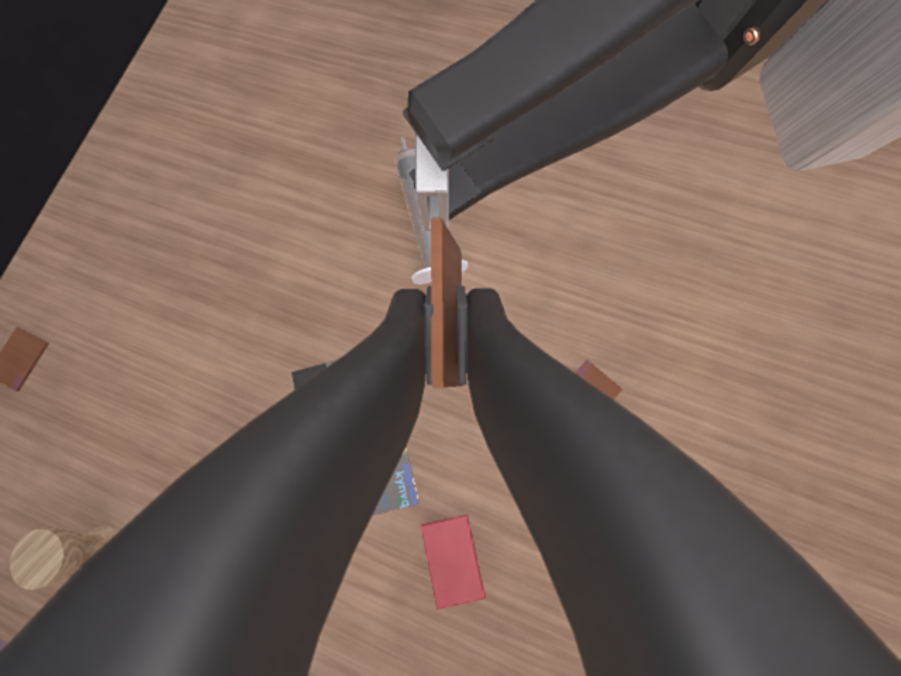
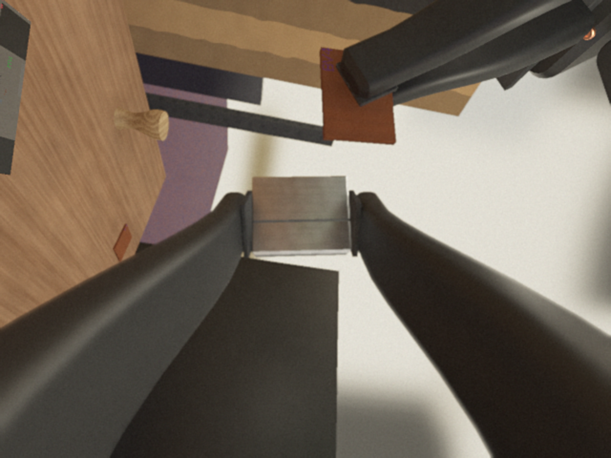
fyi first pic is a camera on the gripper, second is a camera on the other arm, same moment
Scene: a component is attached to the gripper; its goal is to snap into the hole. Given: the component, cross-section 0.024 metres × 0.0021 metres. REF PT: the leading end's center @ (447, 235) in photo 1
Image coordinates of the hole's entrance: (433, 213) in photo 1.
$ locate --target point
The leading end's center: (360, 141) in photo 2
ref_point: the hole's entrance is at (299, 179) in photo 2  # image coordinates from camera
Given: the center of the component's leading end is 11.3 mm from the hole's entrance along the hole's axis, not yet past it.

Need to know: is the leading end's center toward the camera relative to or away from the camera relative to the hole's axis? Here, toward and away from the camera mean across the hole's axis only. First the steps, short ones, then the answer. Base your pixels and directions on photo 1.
Photo 1: leading end at (447, 235), hole at (433, 213)
Photo 2: leading end at (360, 141), hole at (299, 179)
Let g be the gap along the axis, d the offset away from photo 1's camera, and s the offset to the right in photo 1
s ≈ 3.1 mm
In photo 1 it looks 4.4 mm out along the axis: 0.95 g + 0.32 d = 4.4
In photo 2 it looks 19.6 mm across the axis (right is positive): -1.0 d + 0.02 s = 19.6
Solving: g = 11.2 mm, d = -19.5 mm
=> toward

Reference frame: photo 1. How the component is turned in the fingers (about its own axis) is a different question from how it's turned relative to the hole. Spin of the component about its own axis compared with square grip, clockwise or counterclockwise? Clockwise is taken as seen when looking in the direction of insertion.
counterclockwise

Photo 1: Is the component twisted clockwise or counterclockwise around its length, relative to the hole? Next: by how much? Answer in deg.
counterclockwise, 10°
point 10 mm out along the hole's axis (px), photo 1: (434, 252)
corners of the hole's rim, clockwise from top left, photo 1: (426, 196), (438, 196), (440, 228), (430, 228)
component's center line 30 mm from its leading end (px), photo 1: (449, 377)
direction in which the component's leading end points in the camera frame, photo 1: [-0.01, -1.00, 0.09]
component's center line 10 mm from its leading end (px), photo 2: (358, 112)
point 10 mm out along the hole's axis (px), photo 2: (298, 150)
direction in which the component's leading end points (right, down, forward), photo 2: [0.03, 0.98, -0.20]
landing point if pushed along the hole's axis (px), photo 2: (362, 175)
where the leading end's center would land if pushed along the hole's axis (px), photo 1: (447, 183)
